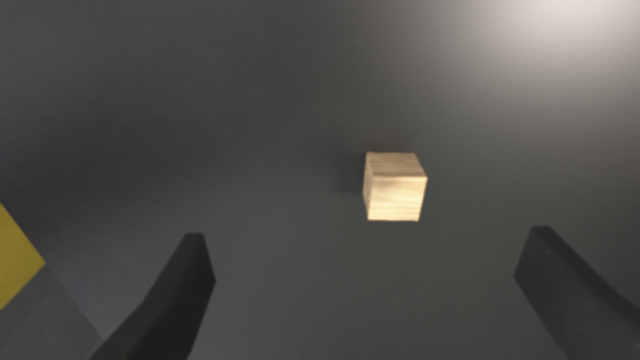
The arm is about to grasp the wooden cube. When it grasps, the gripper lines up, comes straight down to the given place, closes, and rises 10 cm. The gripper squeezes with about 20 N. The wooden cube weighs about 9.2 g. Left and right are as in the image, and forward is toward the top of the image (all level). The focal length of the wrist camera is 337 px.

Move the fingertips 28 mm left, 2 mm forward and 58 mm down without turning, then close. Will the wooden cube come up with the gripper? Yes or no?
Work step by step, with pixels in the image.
Open fingertips: (186, 169) and (401, 164)
Their height above the table: 18 mm
Way in: a finger hits the wooden cube at (414, 191).
Answer: No
